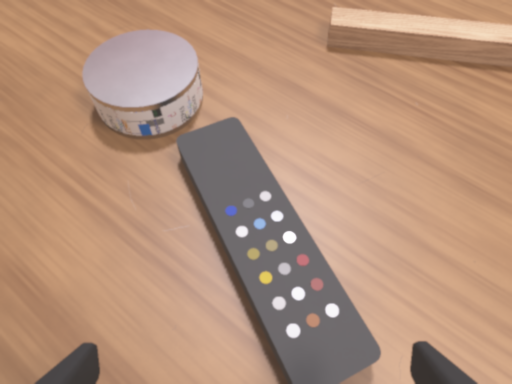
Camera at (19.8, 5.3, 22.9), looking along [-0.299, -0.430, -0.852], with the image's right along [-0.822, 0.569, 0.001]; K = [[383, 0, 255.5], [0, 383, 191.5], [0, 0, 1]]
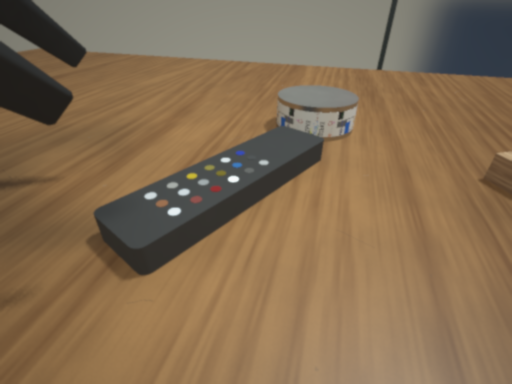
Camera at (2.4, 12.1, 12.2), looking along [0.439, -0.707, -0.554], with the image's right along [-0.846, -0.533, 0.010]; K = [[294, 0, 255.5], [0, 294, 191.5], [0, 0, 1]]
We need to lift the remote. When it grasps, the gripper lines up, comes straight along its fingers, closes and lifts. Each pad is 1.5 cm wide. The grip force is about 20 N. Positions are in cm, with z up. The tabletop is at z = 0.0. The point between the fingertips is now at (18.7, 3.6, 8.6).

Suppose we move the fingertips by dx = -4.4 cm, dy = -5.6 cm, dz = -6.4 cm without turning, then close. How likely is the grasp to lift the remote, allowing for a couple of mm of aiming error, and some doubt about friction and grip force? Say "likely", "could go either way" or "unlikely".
could go either way

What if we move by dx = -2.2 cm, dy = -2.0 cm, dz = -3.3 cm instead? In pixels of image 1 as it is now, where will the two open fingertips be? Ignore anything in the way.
(152, 302) and (388, 301)

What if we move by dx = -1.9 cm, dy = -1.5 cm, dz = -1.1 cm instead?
(138, 301) and (407, 300)

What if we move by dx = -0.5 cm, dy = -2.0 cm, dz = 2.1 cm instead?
(65, 285) and (396, 284)
